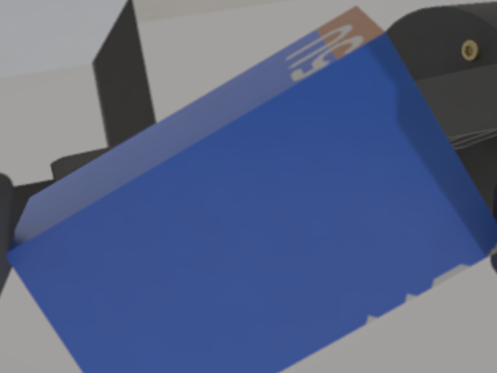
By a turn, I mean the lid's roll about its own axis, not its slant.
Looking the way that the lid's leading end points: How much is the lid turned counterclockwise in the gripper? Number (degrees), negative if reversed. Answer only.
31
